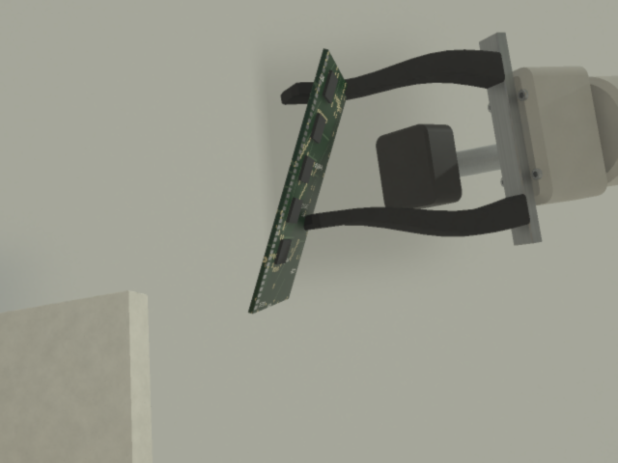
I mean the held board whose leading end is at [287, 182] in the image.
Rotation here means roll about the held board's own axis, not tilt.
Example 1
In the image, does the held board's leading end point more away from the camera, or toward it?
toward
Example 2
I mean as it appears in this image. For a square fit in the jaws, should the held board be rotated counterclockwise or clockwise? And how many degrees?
26 deg counterclockwise
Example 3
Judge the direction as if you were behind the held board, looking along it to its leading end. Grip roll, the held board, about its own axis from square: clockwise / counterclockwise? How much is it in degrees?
26 deg counterclockwise
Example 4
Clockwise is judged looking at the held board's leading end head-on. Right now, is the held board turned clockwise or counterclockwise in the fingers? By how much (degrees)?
26 deg clockwise
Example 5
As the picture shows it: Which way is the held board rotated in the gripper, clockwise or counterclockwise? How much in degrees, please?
26 deg clockwise
